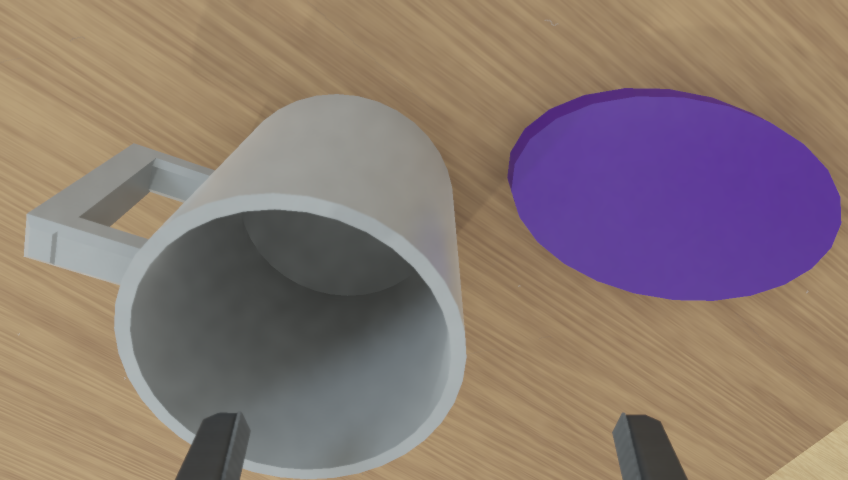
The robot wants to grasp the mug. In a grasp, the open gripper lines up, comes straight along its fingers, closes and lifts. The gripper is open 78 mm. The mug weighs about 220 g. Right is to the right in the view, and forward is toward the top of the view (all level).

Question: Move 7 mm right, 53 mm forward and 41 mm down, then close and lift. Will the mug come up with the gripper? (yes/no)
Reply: no

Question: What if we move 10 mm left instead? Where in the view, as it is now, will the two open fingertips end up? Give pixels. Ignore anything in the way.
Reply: (197, 420) and (567, 421)
